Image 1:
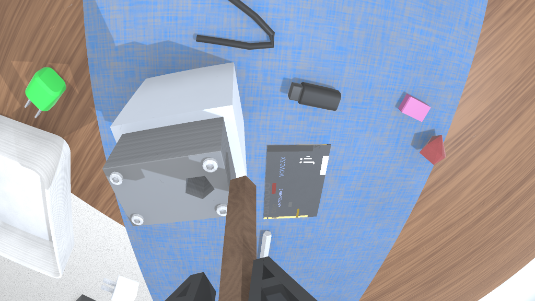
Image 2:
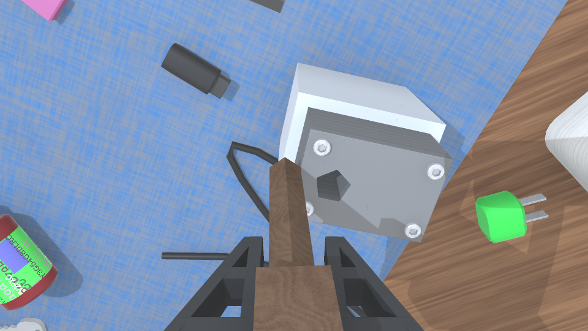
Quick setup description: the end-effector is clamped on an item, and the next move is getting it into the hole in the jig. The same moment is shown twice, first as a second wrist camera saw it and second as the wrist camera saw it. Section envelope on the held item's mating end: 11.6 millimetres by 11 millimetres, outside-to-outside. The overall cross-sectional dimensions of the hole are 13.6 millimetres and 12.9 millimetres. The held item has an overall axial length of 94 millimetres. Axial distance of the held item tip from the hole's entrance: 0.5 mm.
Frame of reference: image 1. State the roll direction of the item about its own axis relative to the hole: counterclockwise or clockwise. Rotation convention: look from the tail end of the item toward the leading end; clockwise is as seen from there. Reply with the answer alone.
counterclockwise
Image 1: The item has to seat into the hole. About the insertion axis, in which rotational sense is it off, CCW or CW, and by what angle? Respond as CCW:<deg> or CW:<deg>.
CCW:12.7
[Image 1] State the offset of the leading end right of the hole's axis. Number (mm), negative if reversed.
19
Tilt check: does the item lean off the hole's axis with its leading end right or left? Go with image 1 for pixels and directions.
right
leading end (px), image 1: (242, 186)
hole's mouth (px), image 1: (198, 187)
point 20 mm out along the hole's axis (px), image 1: (194, 220)
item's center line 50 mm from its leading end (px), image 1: (237, 285)
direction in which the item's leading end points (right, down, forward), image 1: [-0.03, -0.53, 0.85]
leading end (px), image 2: (284, 171)
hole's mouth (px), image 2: (332, 186)
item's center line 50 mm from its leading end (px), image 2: (290, 253)
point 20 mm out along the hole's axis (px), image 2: (337, 211)
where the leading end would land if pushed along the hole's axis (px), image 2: (285, 171)
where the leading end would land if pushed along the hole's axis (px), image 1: (242, 185)
